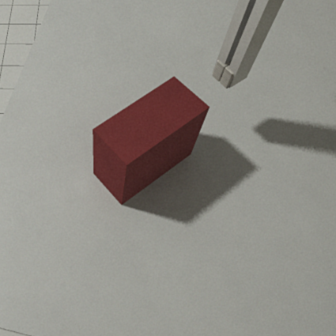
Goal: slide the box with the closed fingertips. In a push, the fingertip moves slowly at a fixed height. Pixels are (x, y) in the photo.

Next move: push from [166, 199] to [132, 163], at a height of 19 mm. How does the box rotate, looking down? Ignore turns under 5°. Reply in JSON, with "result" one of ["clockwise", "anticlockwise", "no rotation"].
{"result": "clockwise"}
